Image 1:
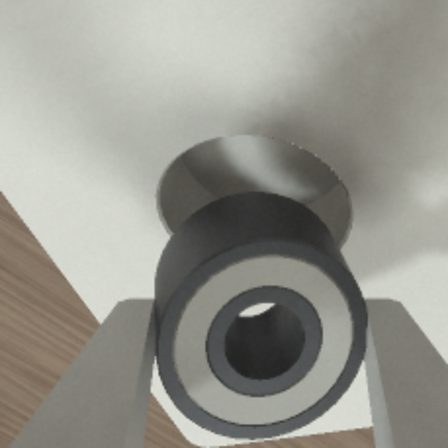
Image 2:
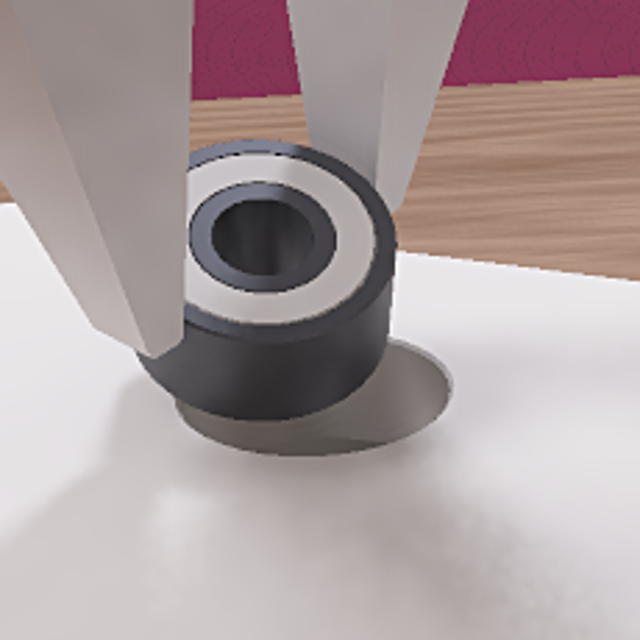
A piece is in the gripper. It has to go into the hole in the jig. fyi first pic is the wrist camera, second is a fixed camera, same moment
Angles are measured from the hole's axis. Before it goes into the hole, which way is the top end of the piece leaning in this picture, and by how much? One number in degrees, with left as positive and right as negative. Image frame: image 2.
-4°
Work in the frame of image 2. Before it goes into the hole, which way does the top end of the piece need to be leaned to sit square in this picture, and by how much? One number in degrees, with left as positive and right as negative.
4°
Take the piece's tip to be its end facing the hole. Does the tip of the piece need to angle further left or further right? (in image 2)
Further right
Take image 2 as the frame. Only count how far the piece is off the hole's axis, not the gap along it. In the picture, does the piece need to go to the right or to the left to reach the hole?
It needs to go to the right.
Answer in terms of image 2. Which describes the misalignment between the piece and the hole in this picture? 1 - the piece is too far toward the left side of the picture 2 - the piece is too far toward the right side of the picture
1
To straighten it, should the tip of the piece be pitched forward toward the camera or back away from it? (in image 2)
The tip should be pitched forward toward the camera.
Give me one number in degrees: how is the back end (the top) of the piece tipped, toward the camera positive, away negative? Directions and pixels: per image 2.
+26°
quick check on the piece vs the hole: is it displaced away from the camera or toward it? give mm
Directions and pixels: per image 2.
away from the camera, 4.7 mm
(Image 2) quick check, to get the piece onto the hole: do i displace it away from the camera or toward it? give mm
toward the camera, 4.7 mm
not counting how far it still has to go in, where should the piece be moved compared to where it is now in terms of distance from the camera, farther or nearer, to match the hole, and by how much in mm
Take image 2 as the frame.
nearer, 4.7 mm
